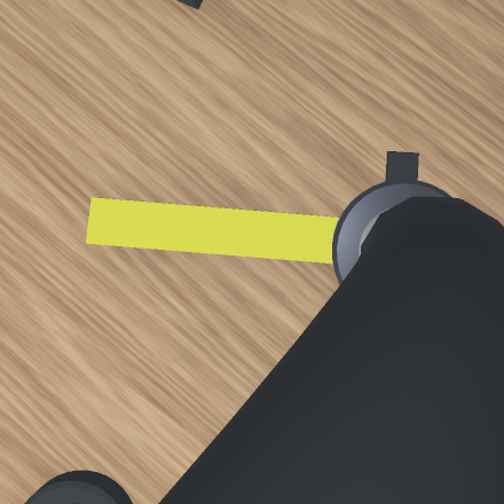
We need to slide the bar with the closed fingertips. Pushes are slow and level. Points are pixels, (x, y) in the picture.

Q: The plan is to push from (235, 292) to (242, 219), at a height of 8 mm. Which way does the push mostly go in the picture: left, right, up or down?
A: up

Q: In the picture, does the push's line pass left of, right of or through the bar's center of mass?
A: Right of it

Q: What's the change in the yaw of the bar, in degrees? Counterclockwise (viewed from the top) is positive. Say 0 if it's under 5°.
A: 14
